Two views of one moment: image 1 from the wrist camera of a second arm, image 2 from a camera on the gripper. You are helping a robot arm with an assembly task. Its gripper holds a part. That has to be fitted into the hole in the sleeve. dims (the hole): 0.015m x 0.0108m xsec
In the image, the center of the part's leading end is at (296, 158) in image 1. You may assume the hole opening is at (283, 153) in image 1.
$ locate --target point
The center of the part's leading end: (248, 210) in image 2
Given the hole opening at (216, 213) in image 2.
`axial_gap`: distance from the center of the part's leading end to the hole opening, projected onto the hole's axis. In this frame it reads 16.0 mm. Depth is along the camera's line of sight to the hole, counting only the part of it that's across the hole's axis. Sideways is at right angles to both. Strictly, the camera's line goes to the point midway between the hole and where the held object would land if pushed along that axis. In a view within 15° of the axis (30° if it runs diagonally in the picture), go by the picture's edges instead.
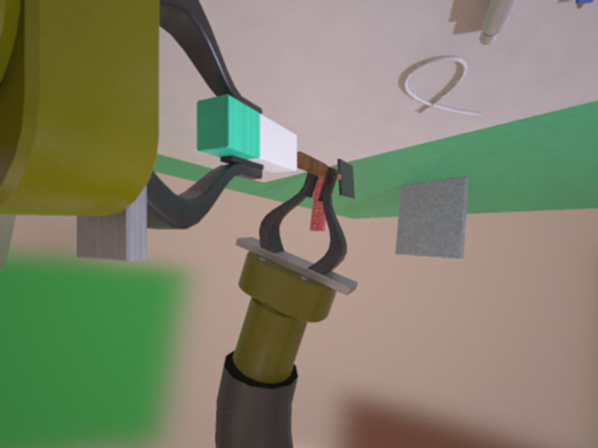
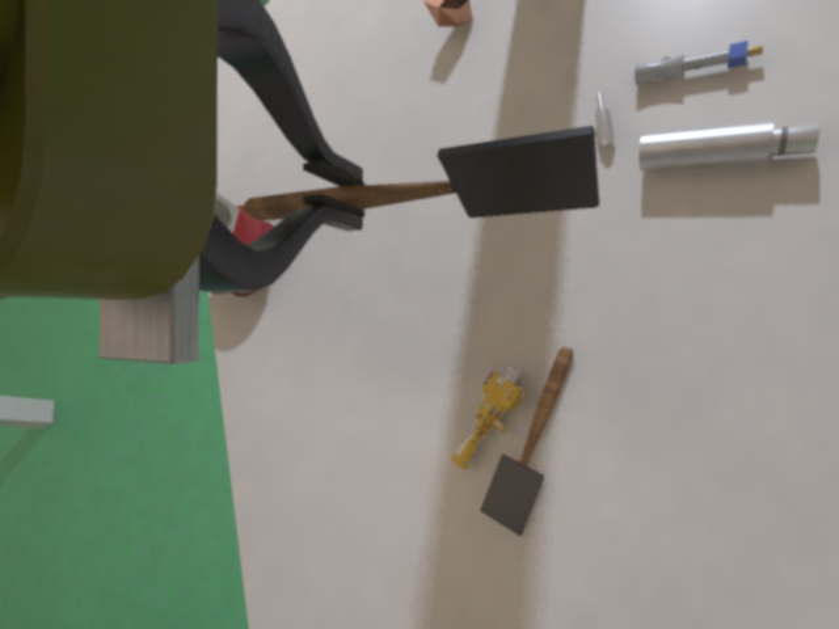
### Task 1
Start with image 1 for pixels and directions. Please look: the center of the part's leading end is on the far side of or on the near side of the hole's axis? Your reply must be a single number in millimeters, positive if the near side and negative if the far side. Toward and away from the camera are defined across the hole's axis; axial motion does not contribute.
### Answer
0
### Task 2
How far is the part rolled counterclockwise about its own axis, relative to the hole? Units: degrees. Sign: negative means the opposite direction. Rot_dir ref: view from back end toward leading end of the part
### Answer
-3
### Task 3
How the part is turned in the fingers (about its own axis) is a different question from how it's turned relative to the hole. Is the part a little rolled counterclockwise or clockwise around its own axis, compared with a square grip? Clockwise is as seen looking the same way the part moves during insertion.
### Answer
clockwise
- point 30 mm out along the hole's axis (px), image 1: (306, 163)
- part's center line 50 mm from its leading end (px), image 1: (326, 171)
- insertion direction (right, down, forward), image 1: [-0.42, 0.00, -0.91]
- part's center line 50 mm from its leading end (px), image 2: (364, 197)
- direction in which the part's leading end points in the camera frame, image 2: [-0.91, -0.01, 0.41]
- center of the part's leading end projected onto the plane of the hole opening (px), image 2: (216, 214)
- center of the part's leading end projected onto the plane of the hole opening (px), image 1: (283, 153)
